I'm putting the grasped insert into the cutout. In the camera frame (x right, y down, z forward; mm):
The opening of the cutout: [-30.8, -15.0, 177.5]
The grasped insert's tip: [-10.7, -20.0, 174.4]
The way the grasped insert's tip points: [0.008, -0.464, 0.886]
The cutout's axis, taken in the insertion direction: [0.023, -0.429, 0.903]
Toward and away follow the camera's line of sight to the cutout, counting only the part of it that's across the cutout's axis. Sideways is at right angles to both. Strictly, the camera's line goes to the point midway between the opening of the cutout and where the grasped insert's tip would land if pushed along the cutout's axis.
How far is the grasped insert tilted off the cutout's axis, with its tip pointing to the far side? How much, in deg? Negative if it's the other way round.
-2

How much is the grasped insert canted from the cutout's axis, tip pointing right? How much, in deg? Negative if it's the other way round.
-2

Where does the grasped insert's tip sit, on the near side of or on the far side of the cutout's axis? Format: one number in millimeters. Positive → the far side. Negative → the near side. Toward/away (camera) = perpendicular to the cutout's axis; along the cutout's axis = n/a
-13.1

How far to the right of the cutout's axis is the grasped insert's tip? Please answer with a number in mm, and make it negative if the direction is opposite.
16.4
